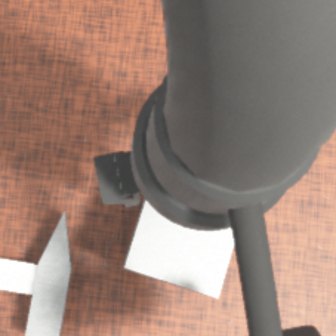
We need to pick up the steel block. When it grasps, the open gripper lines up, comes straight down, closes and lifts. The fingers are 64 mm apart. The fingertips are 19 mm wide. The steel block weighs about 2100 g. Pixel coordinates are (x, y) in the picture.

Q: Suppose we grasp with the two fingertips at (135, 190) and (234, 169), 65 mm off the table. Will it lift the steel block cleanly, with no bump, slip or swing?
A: No.
